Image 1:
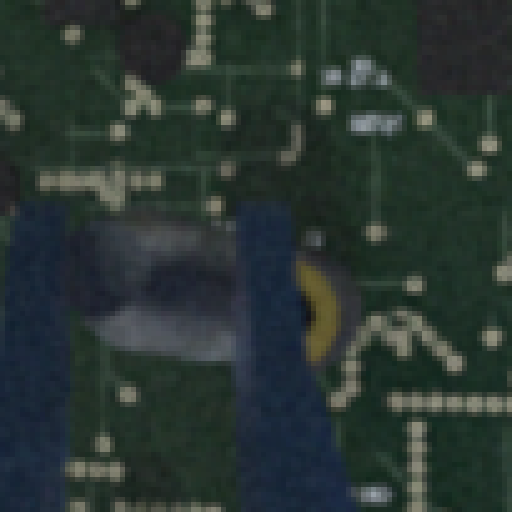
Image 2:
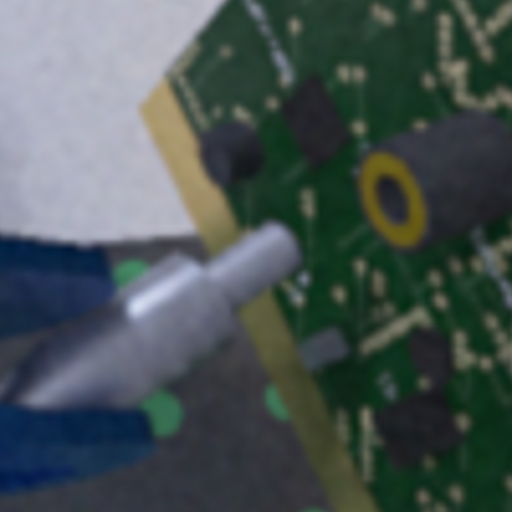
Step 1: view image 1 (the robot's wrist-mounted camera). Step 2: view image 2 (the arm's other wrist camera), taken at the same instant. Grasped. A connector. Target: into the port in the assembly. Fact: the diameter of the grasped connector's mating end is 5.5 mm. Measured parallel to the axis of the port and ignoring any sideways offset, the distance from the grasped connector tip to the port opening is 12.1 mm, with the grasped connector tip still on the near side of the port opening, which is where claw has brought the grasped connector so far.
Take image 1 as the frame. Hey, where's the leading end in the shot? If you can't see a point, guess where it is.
(262, 305)
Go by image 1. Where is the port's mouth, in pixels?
(283, 314)
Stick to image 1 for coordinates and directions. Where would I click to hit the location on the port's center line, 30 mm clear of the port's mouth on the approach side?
(226, 332)
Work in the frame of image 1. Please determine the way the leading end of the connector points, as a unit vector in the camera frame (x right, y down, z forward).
[0.37, 0.25, 0.89]
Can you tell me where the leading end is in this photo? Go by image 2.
(289, 242)
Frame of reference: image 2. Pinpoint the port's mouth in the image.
(392, 199)
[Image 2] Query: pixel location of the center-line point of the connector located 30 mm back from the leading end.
(46, 401)
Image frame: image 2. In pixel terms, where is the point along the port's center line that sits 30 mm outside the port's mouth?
(139, 299)
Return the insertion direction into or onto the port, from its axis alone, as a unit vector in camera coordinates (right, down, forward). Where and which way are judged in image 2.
[0.89, -0.34, 0.29]
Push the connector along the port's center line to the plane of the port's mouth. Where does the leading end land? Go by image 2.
(387, 204)
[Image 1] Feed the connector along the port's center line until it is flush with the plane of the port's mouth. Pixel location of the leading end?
(283, 300)
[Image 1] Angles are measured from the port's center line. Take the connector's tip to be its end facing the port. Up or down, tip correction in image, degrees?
Up 6°
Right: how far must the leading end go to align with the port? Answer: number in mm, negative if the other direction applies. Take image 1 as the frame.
0.0
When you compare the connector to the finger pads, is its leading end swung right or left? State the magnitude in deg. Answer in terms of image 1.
right, 22°
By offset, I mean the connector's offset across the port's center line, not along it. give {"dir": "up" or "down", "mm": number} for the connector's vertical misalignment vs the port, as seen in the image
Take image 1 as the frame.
{"dir": "up", "mm": 1.3}
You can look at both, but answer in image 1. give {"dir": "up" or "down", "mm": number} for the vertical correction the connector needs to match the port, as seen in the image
{"dir": "down", "mm": 1.3}
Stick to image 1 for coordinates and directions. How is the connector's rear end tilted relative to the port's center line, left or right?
left
